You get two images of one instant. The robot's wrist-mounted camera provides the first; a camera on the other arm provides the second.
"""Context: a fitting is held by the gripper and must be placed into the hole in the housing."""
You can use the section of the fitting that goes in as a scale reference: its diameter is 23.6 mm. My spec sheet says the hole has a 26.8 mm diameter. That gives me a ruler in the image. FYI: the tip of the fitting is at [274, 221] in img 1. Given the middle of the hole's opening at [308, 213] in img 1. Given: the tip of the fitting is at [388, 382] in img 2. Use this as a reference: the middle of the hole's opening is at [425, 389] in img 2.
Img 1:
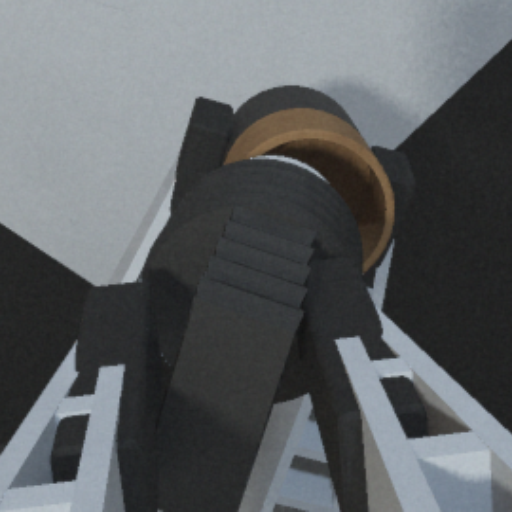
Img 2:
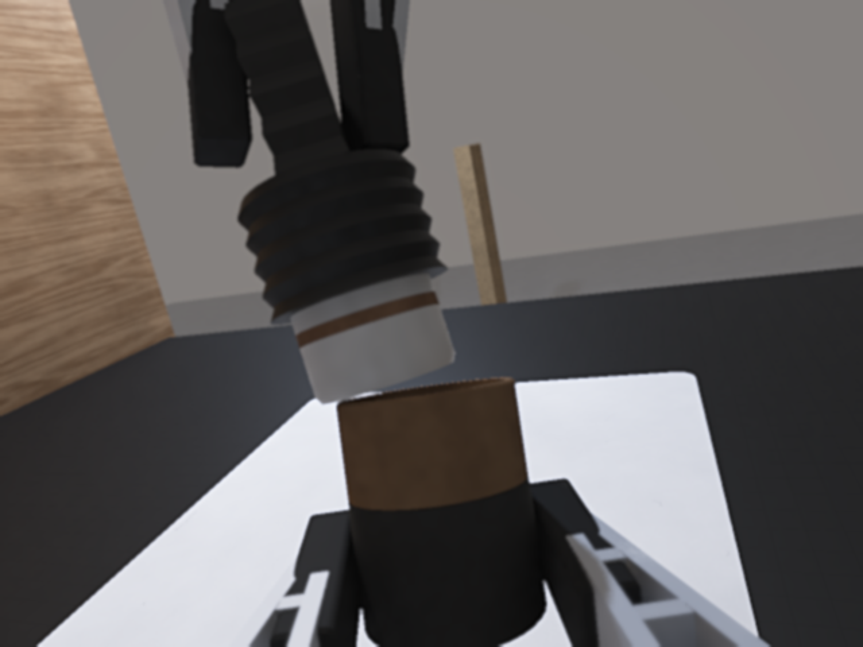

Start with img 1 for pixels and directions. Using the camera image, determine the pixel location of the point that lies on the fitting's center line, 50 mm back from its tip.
[227, 369]
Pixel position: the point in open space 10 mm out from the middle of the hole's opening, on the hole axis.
[315, 235]
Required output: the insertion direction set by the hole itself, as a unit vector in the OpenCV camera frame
[-0.02, -0.18, 0.98]
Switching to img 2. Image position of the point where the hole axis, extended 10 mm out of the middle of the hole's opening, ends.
[416, 330]
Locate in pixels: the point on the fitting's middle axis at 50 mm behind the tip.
[295, 92]
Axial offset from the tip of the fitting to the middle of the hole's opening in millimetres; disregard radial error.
2.1 mm
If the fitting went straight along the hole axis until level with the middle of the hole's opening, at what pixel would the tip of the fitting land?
[390, 395]
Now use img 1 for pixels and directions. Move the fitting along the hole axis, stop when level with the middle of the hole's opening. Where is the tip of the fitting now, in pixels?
[273, 216]
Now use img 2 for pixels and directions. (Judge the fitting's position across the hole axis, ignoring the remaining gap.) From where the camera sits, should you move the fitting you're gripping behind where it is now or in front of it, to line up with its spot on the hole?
Behind
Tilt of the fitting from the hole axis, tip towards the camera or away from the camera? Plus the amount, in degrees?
Away, 1 degree
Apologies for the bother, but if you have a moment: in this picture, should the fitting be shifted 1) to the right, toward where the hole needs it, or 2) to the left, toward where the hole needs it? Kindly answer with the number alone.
1
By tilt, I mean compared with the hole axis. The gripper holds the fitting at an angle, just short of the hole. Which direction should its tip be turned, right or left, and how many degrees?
Left, 10 degrees
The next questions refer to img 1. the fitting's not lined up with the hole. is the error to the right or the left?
to the left
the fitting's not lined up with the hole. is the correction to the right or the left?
to the right
